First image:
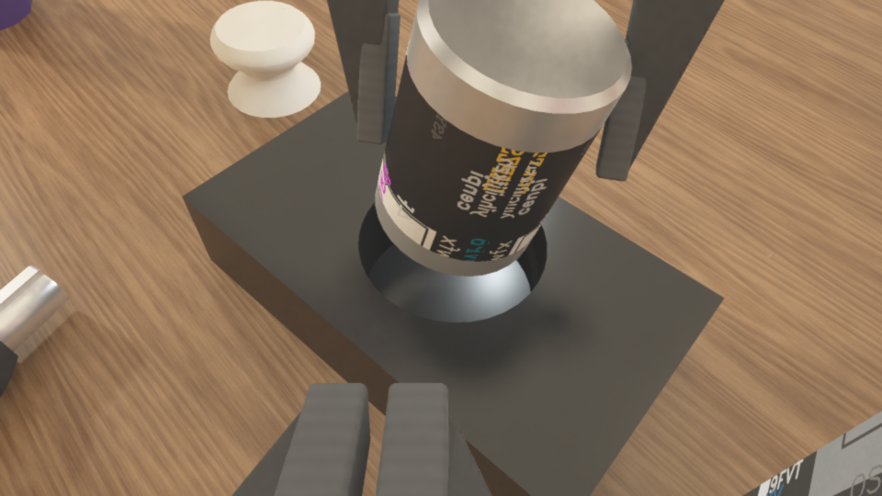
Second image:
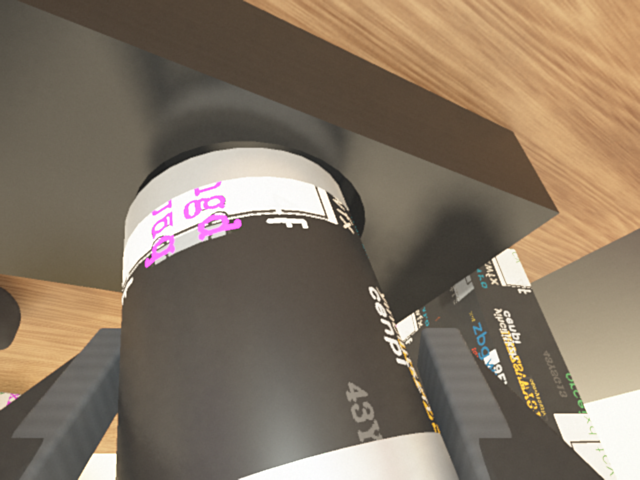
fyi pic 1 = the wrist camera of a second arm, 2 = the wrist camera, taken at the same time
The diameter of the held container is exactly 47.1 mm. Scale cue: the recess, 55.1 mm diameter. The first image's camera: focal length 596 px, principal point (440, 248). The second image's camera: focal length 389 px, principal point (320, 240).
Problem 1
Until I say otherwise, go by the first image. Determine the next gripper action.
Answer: Tilt the held container's back end 11° left, pivoting on its leading end. Move the held container 7.5 mm towards the camera. Then guide it straight in.
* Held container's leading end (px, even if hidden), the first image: (454, 210)
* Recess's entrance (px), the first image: (453, 240)
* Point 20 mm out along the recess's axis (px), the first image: (457, 193)
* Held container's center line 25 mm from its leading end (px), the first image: (477, 153)
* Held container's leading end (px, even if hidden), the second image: (241, 225)
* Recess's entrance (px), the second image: (254, 230)
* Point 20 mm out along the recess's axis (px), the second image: (251, 303)
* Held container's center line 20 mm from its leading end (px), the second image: (256, 303)
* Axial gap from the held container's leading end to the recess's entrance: 4.3 mm
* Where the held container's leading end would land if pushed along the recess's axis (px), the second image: (242, 211)
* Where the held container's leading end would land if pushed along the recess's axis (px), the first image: (453, 220)

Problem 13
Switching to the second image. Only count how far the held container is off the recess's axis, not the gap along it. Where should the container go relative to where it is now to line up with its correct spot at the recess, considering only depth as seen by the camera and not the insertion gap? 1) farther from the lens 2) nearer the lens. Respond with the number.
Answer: 1

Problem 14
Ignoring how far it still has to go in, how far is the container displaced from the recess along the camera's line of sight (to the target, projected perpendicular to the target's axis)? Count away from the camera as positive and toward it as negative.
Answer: -6.9 mm

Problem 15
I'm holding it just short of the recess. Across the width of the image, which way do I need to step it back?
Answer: To the right.

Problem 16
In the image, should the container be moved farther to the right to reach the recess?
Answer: Yes
